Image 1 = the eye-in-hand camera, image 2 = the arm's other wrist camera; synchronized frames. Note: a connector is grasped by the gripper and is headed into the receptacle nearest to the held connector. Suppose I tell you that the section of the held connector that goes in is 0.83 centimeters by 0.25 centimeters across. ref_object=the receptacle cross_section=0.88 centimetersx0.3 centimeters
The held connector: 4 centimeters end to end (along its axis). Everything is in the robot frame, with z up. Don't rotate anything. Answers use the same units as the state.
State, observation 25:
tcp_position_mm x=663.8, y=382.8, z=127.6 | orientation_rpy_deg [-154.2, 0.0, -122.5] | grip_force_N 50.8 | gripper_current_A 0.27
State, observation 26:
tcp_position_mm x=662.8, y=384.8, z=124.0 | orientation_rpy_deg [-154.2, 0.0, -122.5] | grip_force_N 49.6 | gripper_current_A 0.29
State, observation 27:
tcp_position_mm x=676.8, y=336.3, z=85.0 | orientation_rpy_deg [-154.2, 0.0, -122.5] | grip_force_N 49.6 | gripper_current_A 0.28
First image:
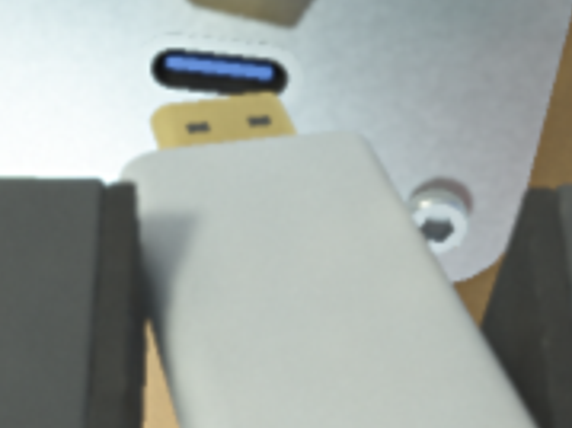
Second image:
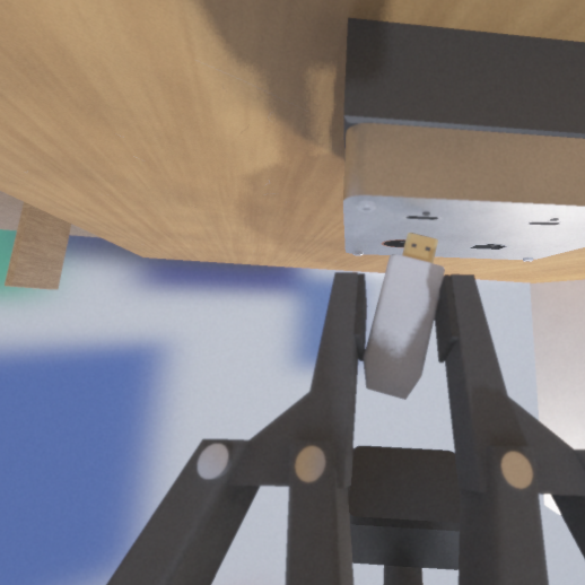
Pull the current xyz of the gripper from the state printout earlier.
x=676.8, y=336.3, z=85.0
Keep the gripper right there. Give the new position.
x=676.8, y=336.3, z=85.0
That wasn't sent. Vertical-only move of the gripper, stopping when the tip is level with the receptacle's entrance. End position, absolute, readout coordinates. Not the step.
x=676.8, y=336.3, z=79.9
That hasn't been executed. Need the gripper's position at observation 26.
x=662.8, y=384.8, z=124.0
